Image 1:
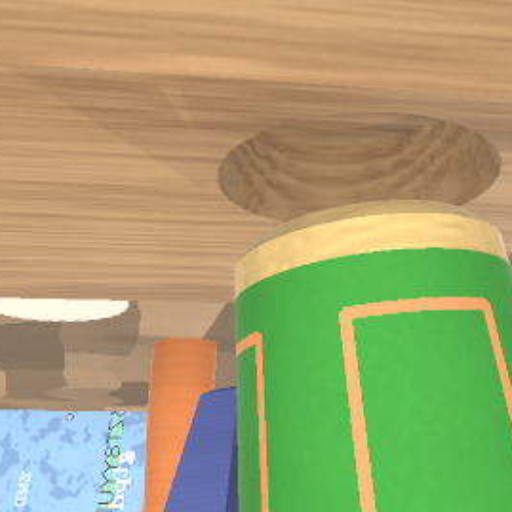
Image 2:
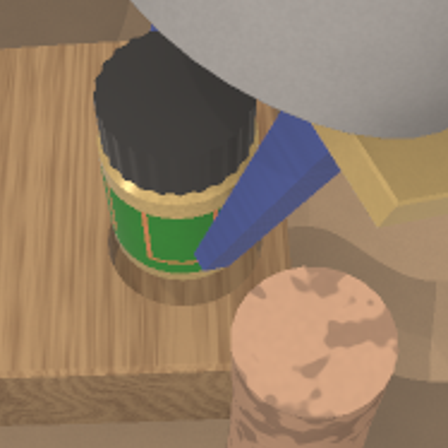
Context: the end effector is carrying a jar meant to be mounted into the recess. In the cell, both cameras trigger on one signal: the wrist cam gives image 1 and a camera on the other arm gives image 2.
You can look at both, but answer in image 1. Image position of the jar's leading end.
[365, 242]
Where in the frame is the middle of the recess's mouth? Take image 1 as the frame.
[358, 179]
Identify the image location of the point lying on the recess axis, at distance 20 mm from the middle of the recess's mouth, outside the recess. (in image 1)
[372, 372]
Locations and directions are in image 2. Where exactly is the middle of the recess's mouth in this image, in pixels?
[184, 237]
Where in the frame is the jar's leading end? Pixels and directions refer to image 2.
[183, 220]
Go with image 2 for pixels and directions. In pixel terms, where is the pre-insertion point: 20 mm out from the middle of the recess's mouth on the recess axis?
[181, 185]
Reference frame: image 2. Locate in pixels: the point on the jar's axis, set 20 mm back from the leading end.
[180, 171]
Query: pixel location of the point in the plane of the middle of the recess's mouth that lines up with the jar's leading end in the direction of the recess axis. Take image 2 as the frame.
[184, 239]
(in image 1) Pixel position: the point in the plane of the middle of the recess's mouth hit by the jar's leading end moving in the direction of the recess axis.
[360, 179]
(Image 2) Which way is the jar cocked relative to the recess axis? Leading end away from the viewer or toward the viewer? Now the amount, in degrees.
4.2° away
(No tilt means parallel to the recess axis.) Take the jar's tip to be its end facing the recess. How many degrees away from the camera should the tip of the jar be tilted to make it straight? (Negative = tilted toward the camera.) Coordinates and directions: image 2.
-4.2°
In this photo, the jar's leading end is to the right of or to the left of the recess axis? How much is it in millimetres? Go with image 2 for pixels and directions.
0 mm
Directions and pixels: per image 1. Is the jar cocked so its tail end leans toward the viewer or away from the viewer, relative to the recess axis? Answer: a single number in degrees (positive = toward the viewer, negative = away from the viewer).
-0.9
